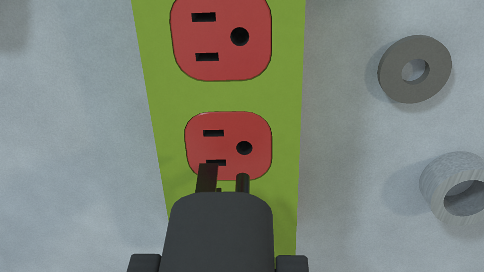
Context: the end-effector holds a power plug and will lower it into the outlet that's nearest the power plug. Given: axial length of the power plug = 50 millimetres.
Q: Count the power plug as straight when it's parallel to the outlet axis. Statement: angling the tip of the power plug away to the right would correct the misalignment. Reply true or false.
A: true
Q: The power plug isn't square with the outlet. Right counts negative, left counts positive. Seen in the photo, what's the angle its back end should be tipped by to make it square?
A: 3°
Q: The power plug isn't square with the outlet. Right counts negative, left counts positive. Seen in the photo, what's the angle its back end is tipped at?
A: -3°
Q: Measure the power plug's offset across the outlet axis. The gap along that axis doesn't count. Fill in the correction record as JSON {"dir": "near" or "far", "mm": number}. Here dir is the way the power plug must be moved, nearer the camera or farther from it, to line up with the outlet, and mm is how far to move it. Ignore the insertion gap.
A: {"dir": "near", "mm": 3.3}
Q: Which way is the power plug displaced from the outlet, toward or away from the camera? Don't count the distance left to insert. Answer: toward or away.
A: away
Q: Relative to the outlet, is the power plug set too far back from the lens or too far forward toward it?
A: Too far back from the lens, 3.3 mm.
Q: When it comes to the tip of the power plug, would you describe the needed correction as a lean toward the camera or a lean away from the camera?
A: Away
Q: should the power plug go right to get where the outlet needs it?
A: no
